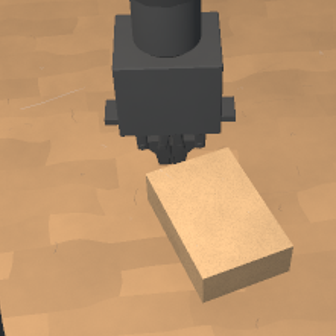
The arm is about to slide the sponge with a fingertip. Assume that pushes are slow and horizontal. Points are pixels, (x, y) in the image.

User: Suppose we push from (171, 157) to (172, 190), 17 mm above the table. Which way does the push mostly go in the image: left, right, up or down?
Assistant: down

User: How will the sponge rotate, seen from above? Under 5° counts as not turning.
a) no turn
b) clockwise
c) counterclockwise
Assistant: c
